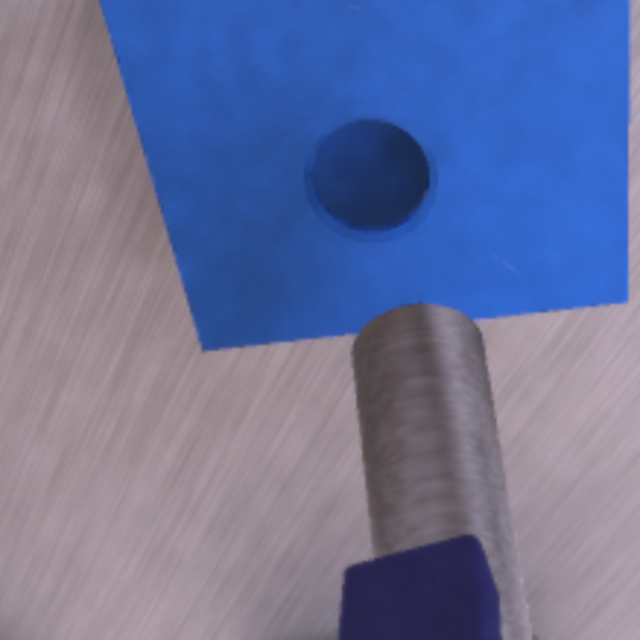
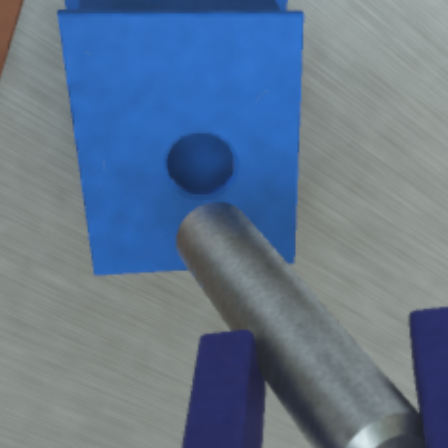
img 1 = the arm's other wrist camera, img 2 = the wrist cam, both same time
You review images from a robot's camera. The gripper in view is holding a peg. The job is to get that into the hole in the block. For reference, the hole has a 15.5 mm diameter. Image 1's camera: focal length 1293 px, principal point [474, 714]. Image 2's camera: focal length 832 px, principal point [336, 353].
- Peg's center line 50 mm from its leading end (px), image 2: [326, 381]
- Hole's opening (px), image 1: [371, 181]
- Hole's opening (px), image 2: [201, 166]
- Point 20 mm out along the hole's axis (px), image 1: [373, 265]

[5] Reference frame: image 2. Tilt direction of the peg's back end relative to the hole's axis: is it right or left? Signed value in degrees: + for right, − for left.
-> 15

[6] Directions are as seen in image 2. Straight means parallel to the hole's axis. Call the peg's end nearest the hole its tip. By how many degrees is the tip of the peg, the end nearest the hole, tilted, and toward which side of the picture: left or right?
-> 15° to the left

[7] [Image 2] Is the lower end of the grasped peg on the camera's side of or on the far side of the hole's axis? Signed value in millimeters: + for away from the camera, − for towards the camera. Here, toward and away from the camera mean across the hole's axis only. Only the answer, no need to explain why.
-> -4.7

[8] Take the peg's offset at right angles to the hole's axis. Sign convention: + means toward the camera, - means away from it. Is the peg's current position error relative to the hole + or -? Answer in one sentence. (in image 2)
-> The error is +.
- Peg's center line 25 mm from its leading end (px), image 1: [441, 526]
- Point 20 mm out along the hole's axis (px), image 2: [208, 209]
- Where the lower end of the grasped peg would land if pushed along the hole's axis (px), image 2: [194, 148]
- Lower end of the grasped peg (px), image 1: [415, 337]
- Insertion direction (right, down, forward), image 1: [-0.07, -0.77, 0.64]
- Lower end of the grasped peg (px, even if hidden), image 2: [209, 232]

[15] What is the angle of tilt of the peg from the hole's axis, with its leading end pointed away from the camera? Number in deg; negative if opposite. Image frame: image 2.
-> 0
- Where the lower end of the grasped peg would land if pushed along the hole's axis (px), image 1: [405, 168]

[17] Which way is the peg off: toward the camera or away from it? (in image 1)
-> Toward the camera, 1.7 mm.

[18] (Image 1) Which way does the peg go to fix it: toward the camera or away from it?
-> Away from the camera, 1.7 mm.
